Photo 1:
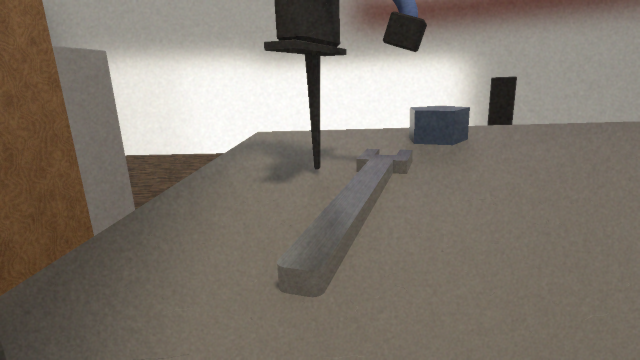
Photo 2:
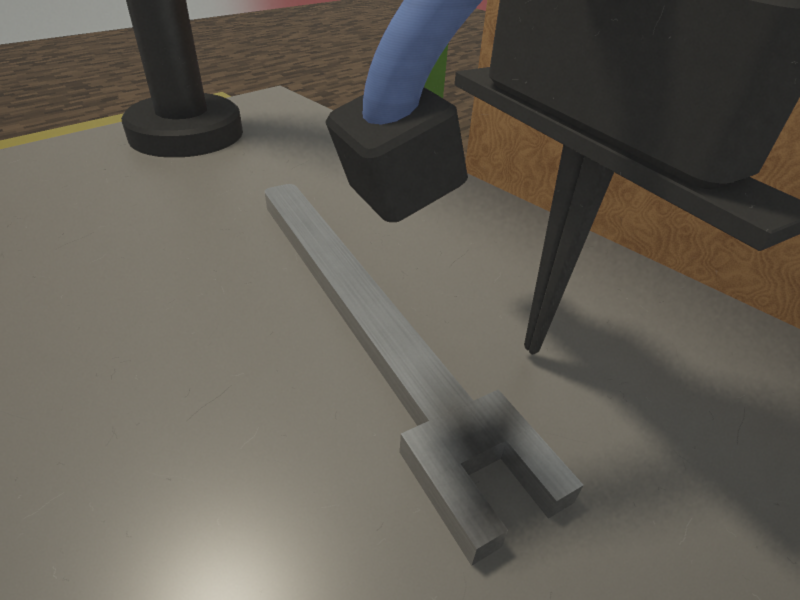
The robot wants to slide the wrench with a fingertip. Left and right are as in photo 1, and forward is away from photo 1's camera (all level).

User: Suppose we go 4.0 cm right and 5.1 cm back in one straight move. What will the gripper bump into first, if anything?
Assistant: The wrench
